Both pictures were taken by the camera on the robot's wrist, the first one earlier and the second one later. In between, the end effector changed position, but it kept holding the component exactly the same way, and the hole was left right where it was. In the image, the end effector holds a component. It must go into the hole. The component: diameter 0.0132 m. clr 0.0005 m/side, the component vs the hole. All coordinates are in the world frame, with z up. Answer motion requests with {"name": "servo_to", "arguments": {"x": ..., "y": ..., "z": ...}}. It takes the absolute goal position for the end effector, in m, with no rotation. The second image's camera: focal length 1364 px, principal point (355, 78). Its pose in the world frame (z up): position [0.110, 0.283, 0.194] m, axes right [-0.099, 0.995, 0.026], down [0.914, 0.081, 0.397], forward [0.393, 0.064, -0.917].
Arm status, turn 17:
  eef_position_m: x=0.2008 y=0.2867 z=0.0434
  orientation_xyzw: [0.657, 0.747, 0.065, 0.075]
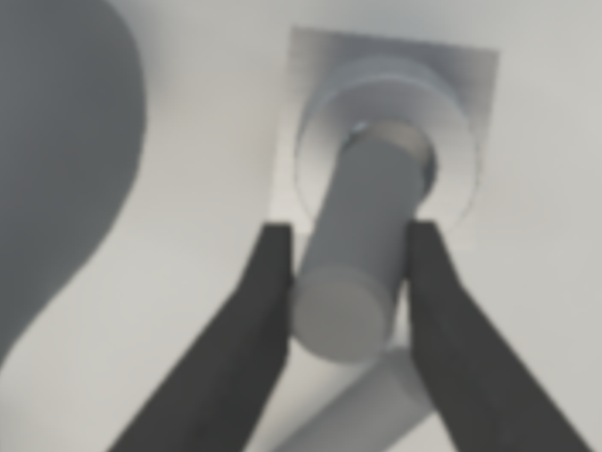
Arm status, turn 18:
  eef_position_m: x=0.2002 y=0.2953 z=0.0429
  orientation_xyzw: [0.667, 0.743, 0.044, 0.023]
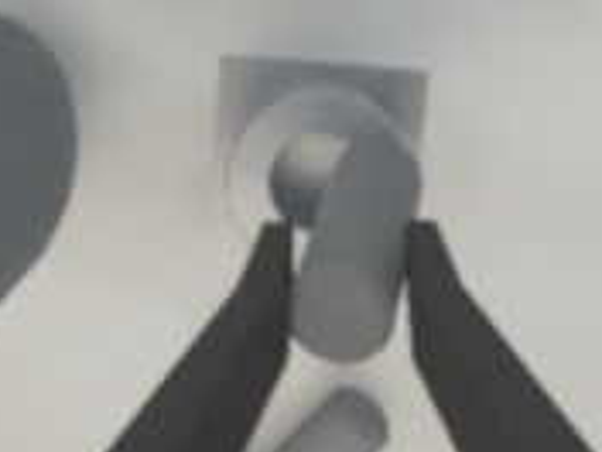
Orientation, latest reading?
[0.667, 0.743, 0.044, 0.023]
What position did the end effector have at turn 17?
x=0.2008 y=0.2867 z=0.0434
